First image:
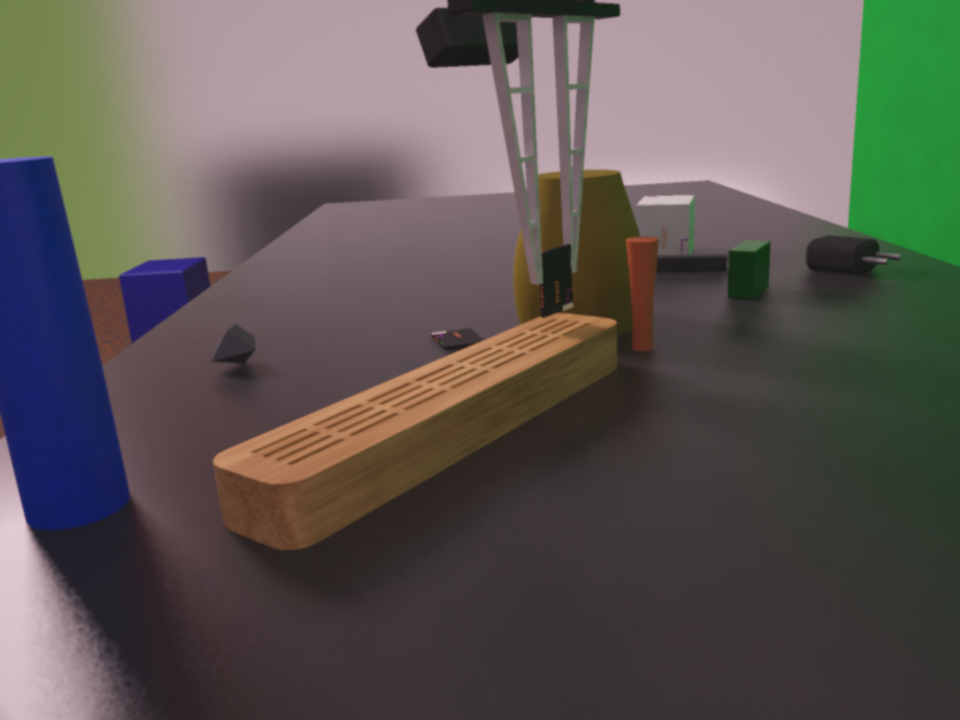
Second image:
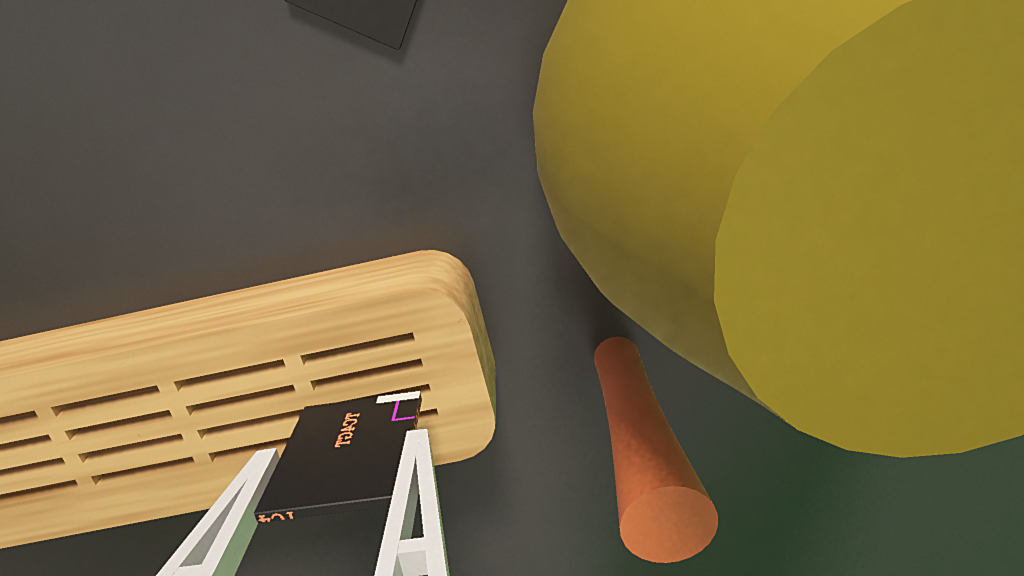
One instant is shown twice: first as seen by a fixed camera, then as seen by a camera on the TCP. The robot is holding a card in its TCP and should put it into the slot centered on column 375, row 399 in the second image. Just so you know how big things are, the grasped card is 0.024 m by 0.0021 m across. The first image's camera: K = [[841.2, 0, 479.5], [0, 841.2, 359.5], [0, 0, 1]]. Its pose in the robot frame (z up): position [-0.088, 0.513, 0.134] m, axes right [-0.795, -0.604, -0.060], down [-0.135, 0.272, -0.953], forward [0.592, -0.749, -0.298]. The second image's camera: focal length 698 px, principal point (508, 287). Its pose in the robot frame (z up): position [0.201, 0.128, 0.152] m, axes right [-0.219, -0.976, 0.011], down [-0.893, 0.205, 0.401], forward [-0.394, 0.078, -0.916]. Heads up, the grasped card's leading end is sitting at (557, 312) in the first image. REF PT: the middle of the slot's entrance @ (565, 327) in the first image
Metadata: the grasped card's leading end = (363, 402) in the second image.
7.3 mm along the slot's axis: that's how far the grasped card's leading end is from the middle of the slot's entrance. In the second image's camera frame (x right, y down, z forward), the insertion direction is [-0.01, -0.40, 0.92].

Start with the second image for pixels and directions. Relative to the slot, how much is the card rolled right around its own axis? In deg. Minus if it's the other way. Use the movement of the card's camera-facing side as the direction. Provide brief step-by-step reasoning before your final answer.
Across its leading end, its midline runs from (306, 410) to (421, 395)
Matched to the slot, that would run from (307, 413) to (420, 391)
So it's rolled about 4° right
Answer: 4

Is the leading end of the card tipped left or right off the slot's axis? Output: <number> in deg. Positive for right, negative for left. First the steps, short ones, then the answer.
Leading end at (363, 402)
30 mm back along its center line: (329, 501)
If it were straight, that would be at (330, 503)
The difference has a component of 1.6 px left
At about 6.15 px/mm, that's 1.6 / 6.15 = 0.3 mm
Its rear end leans asin(0.3 / 30) = 1° that way, so its leading end points right
Answer: 1

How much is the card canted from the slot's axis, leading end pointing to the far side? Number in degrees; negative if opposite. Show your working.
Leading end at (363, 402)
30 mm back along its center line: (329, 501)
If it were straight, that would be at (330, 503)
The difference has a component of 1.3 px to the near side
At about 4.77 px/mm, that's 1.3 / 4.77 = 0.3 mm
Its rear end leans asin(0.3 / 30) = 1° that way, so its leading end points to the far side
Answer: 1

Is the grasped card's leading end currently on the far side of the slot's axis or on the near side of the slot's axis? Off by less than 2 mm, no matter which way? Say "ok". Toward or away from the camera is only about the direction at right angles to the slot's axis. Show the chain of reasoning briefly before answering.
The second image: leading end at (363, 402), slot at (375, 399)
The first image: leading end at (557, 312), slot at (565, 327)
Let g be the gap along the axis, d the offset away from the second image's camera, and s the offset to the right in the second image
s ≈ -2.2 mm
In the second image it looks 1.2 mm out along the axis: 0.56 g + 0.83 d + 0.01 s = 1.2
In the first image it looks 7.6 mm out along the axis: 0.96 g - 0.24 d + 0.12 s = 7.6
Solving: g = 7.3 mm, d = -3.5 mm
Answer: Near side

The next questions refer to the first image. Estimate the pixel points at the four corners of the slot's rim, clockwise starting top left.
(549, 333), (575, 321), (580, 321), (553, 334)

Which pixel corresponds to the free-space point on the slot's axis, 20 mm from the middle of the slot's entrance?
(563, 287)

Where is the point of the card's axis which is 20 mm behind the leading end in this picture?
(555, 272)

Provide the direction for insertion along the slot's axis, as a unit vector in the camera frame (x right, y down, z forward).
[0.06, 0.95, 0.30]

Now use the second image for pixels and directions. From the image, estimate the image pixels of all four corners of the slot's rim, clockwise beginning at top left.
(319, 405), (428, 383), (432, 393), (323, 415)

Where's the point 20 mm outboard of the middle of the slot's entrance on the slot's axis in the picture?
(358, 457)

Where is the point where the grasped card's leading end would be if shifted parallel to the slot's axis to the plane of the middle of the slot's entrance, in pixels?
(369, 383)

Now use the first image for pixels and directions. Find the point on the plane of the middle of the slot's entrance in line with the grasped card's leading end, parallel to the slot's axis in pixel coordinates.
(557, 326)
